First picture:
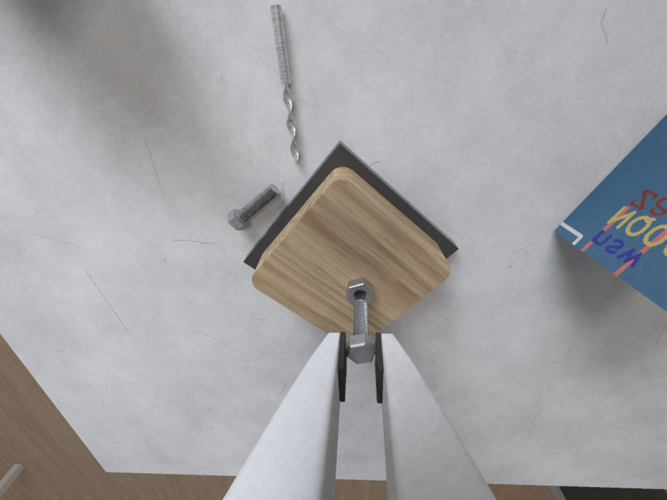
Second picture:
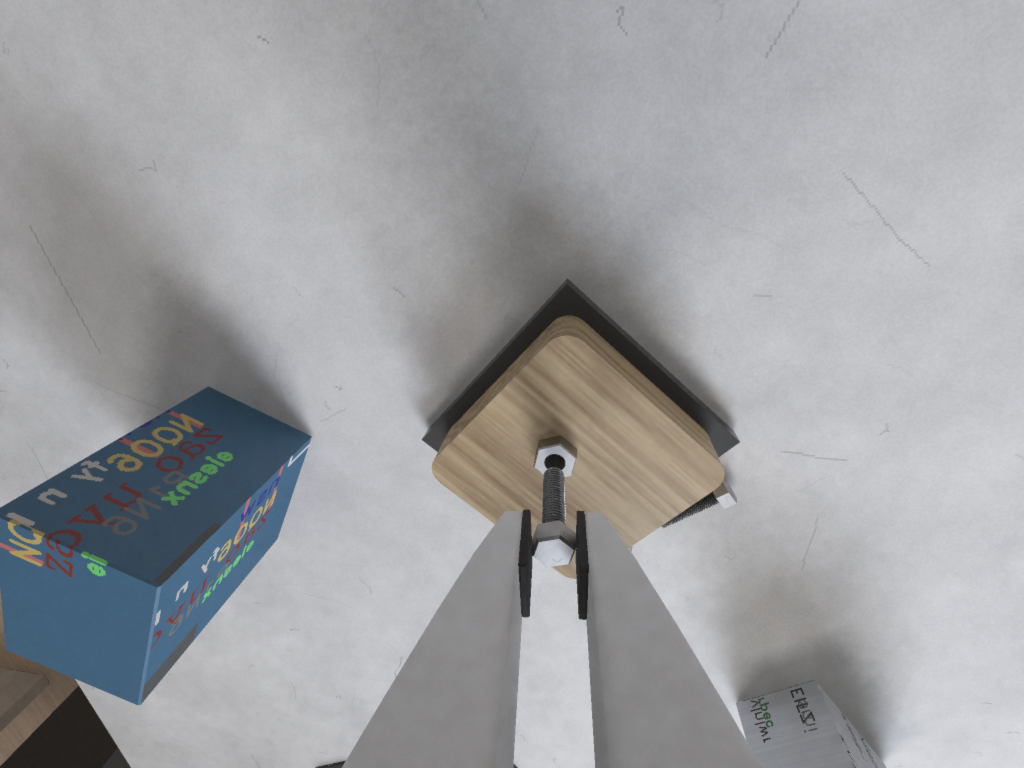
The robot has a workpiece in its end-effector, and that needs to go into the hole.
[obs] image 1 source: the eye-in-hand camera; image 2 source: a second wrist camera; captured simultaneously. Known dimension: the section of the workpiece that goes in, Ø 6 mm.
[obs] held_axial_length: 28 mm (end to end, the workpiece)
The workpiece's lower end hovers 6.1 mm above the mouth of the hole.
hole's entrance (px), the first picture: (360, 295)
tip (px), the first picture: (360, 304)
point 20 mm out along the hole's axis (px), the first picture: (362, 328)
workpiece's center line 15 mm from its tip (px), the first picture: (360, 328)
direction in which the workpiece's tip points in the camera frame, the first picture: [0.08, -0.46, 0.88]
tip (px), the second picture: (553, 475)
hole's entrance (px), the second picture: (554, 463)
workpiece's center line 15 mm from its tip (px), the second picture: (553, 512)
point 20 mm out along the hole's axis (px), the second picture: (550, 508)
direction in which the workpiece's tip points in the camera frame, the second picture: [0.08, -0.46, 0.88]
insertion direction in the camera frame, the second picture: [0.14, -0.42, 0.90]
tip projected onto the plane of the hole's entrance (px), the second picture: (555, 462)
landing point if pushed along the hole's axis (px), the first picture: (360, 295)
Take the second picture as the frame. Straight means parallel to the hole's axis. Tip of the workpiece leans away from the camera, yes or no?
No
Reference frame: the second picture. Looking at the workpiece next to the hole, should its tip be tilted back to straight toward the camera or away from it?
Its tip should be tilted back away from the camera.
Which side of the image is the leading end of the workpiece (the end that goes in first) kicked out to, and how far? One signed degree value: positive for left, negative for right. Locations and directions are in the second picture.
3°
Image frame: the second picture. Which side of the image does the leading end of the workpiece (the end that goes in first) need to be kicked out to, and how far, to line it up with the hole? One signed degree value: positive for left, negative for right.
-3°
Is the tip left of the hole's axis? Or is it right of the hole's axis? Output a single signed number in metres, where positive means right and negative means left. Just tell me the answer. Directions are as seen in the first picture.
0.0000
